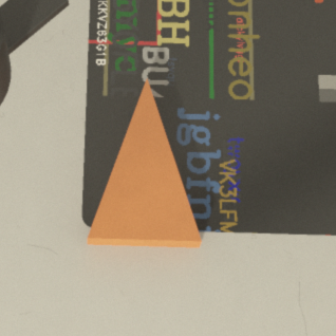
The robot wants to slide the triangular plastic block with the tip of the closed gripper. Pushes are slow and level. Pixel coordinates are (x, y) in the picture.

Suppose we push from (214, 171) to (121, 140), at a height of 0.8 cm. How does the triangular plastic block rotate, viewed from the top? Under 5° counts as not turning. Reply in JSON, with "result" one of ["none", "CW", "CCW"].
{"result": "CCW"}
